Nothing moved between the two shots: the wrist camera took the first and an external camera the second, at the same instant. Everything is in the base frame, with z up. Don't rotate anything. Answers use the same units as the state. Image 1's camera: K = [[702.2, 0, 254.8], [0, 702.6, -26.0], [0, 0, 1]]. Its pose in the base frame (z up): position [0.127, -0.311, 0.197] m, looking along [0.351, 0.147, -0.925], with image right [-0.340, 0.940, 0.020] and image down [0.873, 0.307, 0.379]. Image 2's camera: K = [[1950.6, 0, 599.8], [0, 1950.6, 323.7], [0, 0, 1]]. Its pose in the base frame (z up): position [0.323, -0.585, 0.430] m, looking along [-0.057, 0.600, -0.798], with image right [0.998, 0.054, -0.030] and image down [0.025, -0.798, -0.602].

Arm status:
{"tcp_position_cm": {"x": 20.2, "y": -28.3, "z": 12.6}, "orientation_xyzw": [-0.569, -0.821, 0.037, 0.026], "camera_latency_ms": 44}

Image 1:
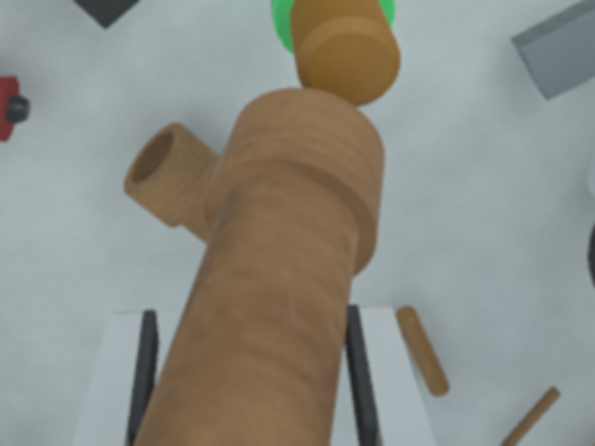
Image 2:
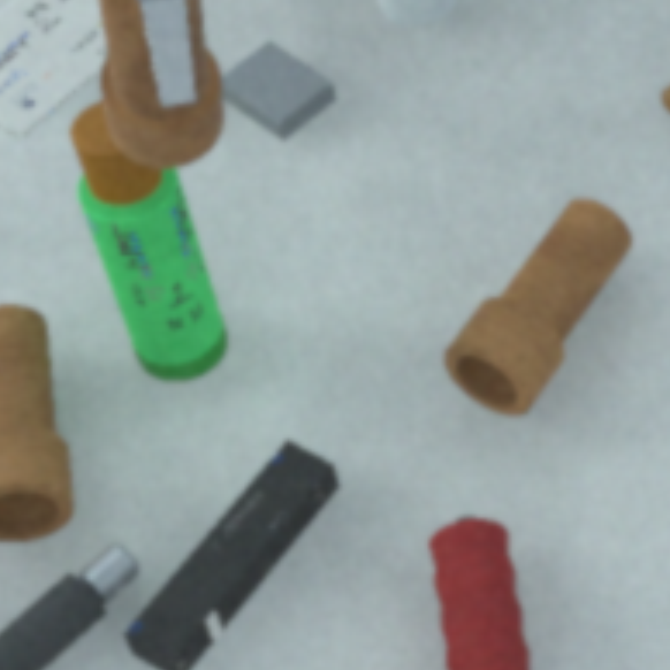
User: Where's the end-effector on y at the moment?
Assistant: -28.3
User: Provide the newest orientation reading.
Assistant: [-0.569, -0.821, 0.037, 0.026]
